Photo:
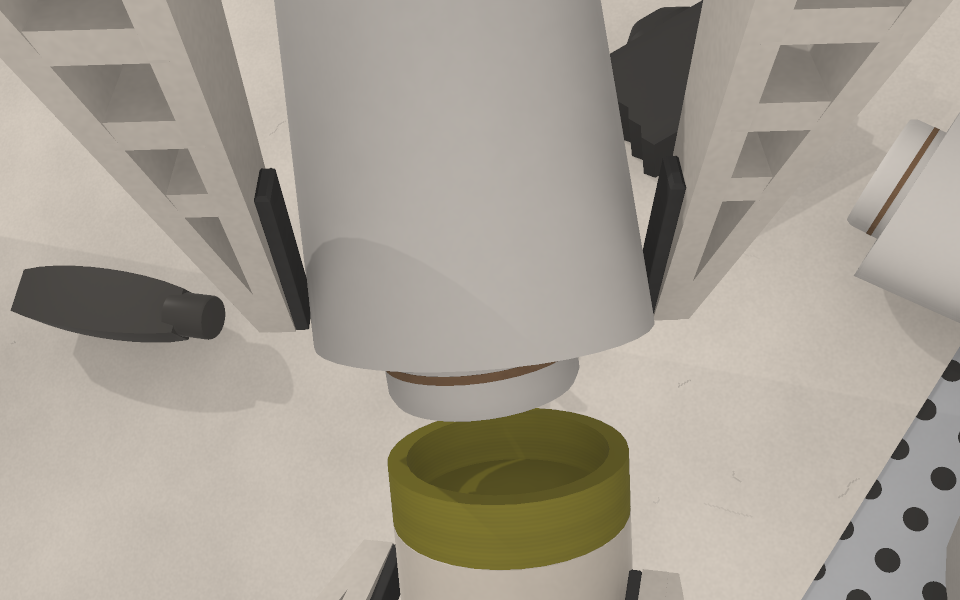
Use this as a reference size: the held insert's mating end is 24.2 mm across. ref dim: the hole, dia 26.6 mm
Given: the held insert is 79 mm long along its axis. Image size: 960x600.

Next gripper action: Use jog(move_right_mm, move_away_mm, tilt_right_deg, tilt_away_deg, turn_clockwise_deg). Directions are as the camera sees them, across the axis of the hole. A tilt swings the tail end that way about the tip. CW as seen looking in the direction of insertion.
jog(2.3, 2.0, 4, 2, 0)
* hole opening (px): (507, 449)
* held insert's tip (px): (484, 383)
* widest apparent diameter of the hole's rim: 203 px
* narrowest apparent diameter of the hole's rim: 80 px
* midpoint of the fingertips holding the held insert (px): (474, 310)
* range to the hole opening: 11.1 cm
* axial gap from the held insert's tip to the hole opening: 10 mm
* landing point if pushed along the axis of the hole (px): (490, 456)
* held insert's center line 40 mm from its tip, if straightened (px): (461, 56)
